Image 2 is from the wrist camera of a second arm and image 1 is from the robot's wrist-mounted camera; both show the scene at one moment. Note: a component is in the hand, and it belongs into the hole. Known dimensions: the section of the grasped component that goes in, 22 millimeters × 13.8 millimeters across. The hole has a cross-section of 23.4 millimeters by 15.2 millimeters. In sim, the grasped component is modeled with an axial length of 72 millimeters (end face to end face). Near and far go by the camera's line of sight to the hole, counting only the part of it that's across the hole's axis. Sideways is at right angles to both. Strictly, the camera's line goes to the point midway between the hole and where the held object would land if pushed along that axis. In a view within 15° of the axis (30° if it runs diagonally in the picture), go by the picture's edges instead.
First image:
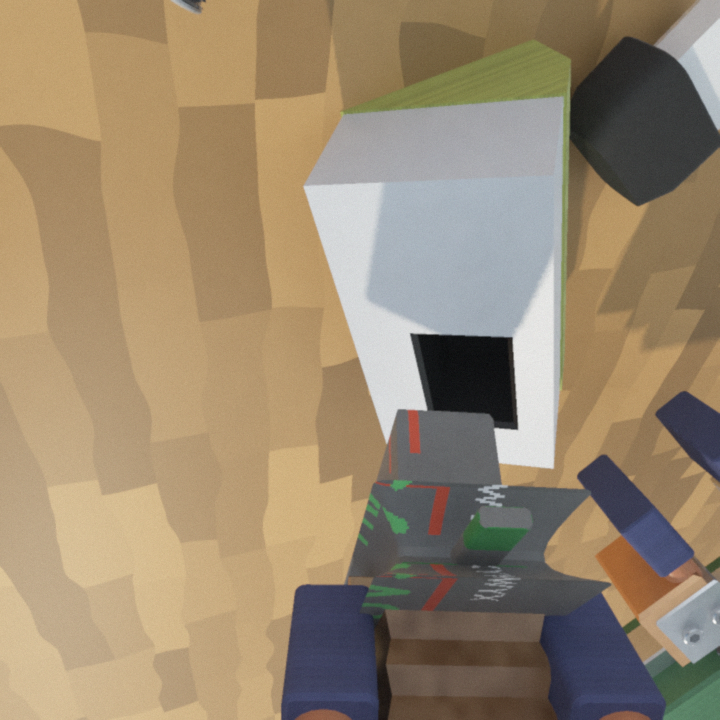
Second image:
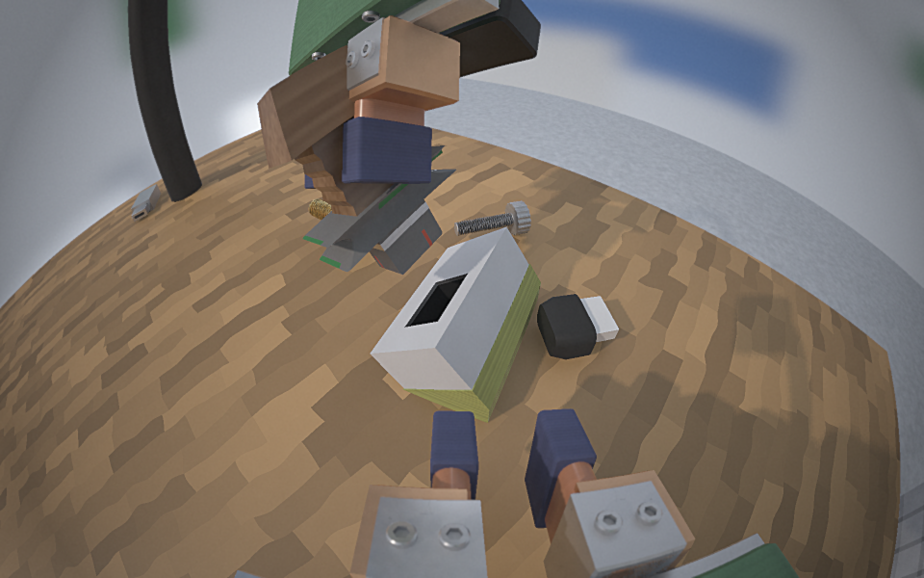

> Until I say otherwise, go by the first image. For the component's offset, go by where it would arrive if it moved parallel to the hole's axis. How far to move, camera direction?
6.0 mm away from the camera.

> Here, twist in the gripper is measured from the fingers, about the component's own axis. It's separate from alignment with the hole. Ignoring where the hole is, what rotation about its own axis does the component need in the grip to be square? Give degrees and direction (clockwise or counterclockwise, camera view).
4° counterclockwise

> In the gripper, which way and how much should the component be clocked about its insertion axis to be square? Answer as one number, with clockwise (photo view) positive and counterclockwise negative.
-4°

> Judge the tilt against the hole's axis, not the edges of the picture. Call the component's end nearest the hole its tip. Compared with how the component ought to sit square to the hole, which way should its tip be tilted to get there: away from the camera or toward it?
Away from the camera

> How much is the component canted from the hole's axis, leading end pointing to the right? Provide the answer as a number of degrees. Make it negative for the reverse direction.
-15

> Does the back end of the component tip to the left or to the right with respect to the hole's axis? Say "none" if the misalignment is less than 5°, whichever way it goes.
right

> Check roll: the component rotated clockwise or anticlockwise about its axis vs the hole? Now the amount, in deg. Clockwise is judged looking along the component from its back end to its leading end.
clockwise, 19°

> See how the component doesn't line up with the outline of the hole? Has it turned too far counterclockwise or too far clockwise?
clockwise
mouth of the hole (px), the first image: (467, 384)
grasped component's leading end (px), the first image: (429, 445)
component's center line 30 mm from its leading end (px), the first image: (443, 657)
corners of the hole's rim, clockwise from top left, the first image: (415, 337), (506, 341), (513, 426), (434, 420)
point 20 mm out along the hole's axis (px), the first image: (447, 480)
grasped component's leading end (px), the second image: (412, 251)
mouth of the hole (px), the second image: (436, 299)
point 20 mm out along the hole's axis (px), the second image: (403, 256)
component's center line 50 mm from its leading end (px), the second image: (335, 131)
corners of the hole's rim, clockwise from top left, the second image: (436, 283), (465, 275), (437, 319), (407, 325)
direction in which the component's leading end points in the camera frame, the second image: [0.40, 0.67, 0.63]
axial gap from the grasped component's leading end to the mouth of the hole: 18.3 mm
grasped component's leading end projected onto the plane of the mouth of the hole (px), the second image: (440, 288)
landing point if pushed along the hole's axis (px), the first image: (449, 358)
